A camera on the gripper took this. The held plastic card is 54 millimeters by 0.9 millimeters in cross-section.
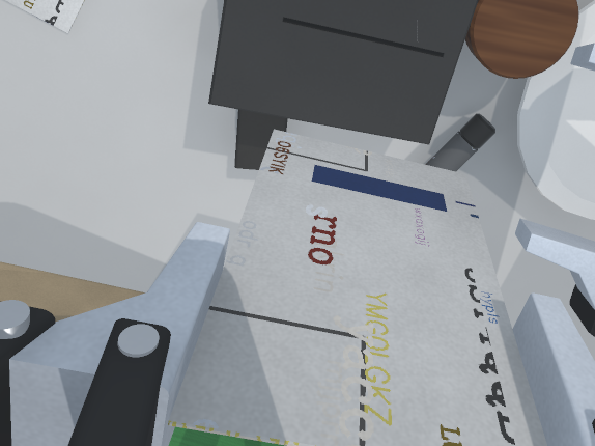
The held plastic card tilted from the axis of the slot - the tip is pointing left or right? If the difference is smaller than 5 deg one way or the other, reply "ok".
Right
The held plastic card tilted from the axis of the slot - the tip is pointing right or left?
Right
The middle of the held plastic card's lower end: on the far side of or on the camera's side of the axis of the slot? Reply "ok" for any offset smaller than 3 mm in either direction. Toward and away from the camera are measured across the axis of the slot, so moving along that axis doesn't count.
Far side
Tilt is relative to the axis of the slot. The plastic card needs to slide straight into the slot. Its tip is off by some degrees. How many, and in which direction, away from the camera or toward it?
2 degrees, away from the camera.
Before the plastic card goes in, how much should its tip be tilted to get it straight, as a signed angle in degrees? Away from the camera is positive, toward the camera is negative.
-2°
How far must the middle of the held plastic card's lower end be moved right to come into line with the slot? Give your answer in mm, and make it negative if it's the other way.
9
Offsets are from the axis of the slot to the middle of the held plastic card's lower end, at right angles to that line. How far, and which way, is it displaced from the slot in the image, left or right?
9 mm left
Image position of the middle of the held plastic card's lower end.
(371, 153)
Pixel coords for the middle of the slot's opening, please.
(365, 38)
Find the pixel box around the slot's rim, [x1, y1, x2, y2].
[285, 17, 441, 56]
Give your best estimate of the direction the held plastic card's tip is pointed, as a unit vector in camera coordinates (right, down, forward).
[0.00, -0.44, 0.90]
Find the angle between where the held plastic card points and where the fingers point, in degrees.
0 deg
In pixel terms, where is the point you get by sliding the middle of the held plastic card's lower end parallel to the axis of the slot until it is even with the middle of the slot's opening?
(355, 92)
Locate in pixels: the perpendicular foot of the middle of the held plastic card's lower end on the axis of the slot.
(384, 86)
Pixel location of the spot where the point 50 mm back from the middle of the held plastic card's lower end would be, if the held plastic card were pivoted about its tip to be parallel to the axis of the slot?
(402, 275)
